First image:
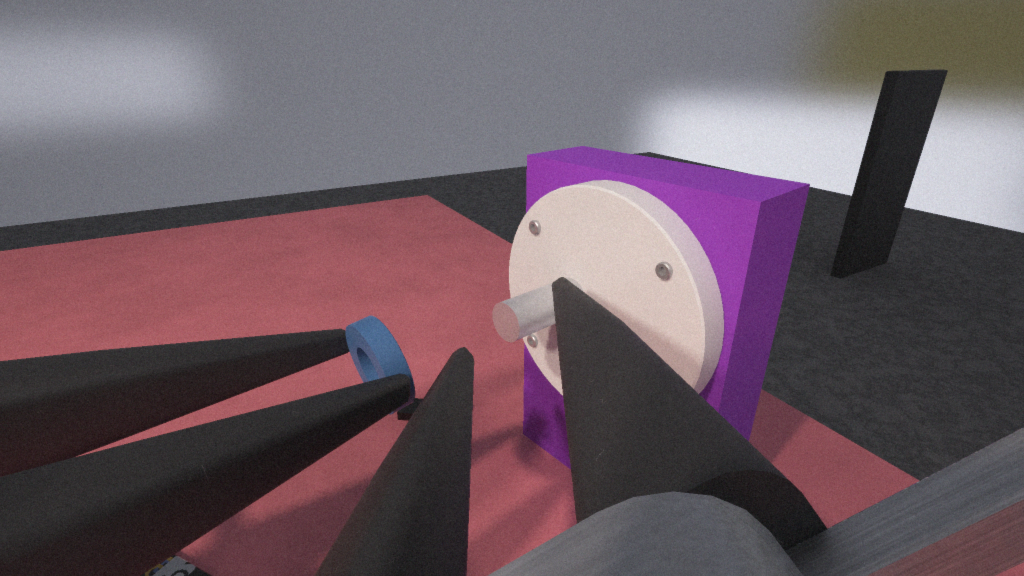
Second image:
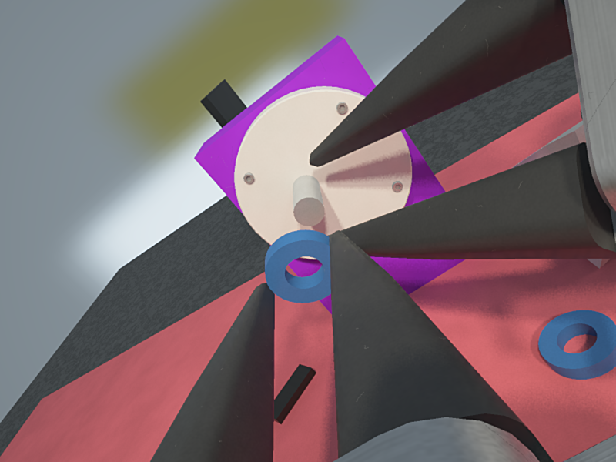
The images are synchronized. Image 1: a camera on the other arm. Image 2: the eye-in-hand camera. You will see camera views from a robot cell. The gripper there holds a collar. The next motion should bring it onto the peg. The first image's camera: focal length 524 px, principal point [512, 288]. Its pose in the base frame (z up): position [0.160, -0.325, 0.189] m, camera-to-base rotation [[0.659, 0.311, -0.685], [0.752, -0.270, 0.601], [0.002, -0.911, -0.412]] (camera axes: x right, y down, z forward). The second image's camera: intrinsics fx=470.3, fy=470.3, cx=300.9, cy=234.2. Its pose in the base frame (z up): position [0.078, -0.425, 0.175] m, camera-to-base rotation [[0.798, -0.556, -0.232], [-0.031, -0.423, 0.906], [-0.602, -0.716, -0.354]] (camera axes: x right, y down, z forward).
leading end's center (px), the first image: [390, 359]
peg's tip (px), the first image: [505, 322]
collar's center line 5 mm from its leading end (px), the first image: [375, 366]
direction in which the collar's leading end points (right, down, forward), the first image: [0.78, -0.38, 0.50]
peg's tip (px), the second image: [309, 212]
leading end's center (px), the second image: [303, 261]
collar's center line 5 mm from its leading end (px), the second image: [304, 269]
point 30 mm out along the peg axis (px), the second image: [312, 239]
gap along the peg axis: 42.6 mm
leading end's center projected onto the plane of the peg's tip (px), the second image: [300, 219]
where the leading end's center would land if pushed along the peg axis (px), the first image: [495, 317]

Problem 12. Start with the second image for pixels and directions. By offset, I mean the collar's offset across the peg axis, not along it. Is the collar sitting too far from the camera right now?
Yes

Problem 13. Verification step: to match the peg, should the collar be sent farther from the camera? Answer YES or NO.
NO

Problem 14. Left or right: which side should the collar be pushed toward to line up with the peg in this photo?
right

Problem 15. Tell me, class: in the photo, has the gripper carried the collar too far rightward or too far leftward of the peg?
It has carried it too far leftward.

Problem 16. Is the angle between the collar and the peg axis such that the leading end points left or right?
left

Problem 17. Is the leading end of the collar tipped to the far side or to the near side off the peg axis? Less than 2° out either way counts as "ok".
near side

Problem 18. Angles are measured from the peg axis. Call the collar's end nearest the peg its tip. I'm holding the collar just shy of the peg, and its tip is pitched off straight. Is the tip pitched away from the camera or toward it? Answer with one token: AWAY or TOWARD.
TOWARD
